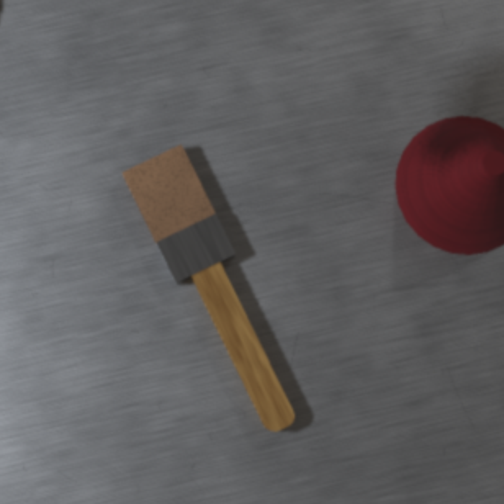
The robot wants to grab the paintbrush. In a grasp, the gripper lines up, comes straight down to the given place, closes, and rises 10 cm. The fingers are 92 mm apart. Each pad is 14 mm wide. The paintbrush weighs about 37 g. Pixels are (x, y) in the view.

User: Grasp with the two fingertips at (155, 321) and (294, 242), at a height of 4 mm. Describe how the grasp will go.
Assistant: It's held firmly, and lifts cleanly.
